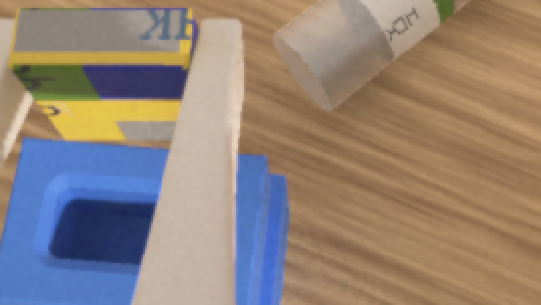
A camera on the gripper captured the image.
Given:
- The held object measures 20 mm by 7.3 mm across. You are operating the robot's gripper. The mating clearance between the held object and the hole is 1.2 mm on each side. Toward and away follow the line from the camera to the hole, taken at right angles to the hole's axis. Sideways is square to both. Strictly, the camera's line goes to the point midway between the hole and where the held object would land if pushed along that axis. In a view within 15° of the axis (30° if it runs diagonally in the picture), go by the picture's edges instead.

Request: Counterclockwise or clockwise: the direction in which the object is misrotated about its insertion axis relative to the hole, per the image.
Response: counterclockwise

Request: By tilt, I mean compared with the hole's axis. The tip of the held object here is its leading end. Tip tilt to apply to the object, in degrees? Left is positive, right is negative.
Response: +1.8°

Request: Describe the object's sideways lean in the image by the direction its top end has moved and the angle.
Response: Left, 1.8°

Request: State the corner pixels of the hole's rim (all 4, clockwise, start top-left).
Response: (57, 183), (216, 196), (206, 268), (43, 255)

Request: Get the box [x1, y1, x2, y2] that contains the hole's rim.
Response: [43, 183, 216, 268]

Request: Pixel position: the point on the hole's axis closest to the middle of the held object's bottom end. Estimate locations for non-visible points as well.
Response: (115, 199)

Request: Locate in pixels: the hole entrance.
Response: (131, 225)

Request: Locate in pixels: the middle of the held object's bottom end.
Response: (142, 113)

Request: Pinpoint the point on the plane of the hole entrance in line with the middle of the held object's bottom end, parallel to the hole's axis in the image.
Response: (155, 144)

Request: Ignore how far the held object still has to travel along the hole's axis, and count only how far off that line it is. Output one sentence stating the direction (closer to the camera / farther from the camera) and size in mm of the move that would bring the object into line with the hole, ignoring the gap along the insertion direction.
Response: Move it 8.4 mm closer to the camera.

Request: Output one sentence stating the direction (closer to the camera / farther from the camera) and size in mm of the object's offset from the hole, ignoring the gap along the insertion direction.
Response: The object is 8.4 mm farther from the camera.
